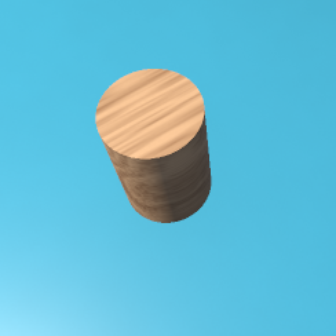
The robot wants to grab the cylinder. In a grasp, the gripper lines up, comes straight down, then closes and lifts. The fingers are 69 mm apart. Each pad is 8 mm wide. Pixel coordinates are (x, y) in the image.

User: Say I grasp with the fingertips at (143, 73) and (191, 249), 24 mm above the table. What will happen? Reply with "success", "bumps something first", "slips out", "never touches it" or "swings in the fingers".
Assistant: success
